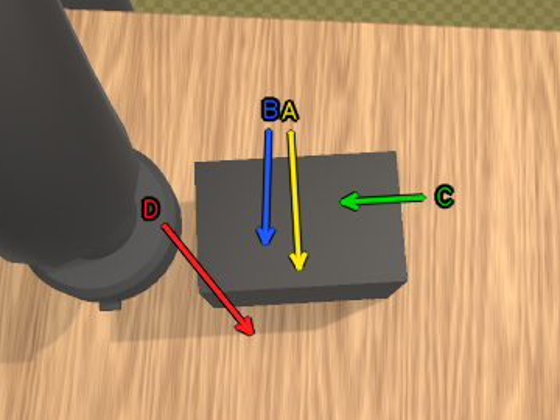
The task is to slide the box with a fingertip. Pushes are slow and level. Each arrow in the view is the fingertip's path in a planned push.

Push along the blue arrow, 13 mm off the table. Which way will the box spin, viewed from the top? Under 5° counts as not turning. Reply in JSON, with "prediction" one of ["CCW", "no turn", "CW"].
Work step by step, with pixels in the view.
The push goes from (268, 131) to (265, 242).
In the view, it goes mostly down.
The center of mass is at (298, 235). Projected to the push's height, it's at (297, 244).
The push's line passes left of the center of mass.
Pushing down, left of the center of mass, turns it counterclockwise.
Answer: {"prediction": "CCW"}
